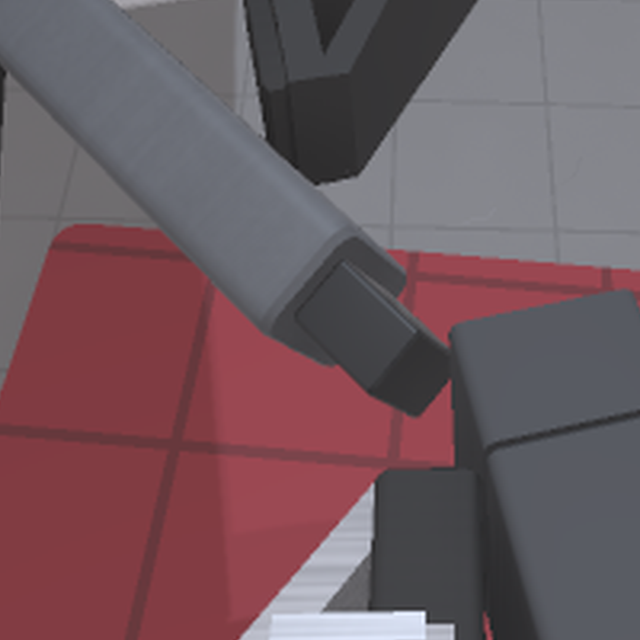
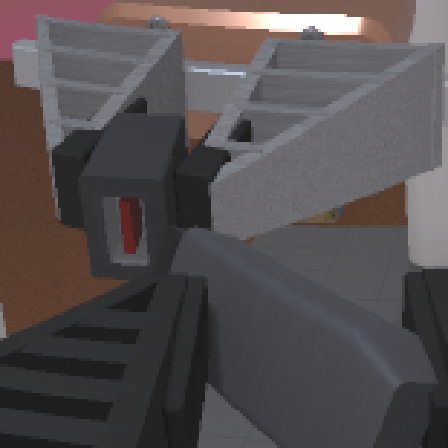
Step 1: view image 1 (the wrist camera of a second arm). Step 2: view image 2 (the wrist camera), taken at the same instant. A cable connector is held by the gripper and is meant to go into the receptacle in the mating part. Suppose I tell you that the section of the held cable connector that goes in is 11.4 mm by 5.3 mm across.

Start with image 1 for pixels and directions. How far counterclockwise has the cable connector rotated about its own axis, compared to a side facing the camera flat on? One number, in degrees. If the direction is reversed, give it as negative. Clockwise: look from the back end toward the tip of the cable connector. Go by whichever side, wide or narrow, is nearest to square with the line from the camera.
-4
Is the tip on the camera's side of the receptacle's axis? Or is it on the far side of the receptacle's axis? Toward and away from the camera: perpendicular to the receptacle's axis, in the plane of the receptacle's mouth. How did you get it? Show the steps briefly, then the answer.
Image 1: tip at [419, 378], receptacle at [541, 401]
Image 2: tip at [171, 265], receptacle at [125, 231]
Let g be the gap along the axis, d the offset away from image 1's camera, and s the offset to the right in image 1
s ≈ -7.5 mm
In image 1 it looks 4.1 mm out along the axis: 0.81 g - 0.59 d - 0.03 s = 4.1
In image 2 it looks 2.3 mm out along the axis: 0.57 g + 0.8 d + 0.17 s = 2.3
Solving: g = 5.3 mm, d = 0.7 mm
Final answer: far side
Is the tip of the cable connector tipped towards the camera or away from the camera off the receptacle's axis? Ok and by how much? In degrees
away, 18 degrees
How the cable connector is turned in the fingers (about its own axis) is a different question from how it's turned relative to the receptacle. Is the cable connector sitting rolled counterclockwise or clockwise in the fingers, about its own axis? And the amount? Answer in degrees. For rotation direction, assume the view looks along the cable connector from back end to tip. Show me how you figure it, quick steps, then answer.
Across its tip, its midline runs from [393, 409] to [444, 347]
Square in the fingers, that would run from [391, 404] to [446, 353]
So it's rolled about 24° clockwise
Final answer: clockwise, 24 degrees
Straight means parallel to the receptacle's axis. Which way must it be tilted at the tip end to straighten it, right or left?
left
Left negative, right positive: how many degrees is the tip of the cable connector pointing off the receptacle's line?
29°
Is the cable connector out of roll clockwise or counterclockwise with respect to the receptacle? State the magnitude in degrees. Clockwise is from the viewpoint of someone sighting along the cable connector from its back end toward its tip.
clockwise, 27 degrees
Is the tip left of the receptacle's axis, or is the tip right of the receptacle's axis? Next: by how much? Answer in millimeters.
left, 7.5 mm
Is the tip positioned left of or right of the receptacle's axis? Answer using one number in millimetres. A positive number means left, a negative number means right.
+7.5
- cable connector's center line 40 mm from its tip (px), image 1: [83, 52]
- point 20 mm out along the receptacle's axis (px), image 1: [470, 191]
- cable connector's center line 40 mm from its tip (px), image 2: [339, 387]
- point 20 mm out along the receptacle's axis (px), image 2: [94, 312]
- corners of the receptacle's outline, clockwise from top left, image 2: [101, 195], [142, 198], [149, 265], [110, 262]
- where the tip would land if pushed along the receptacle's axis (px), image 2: [176, 245]
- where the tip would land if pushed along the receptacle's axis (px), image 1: [436, 443]
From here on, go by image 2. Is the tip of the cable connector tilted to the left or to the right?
The tip is tilted to the left.
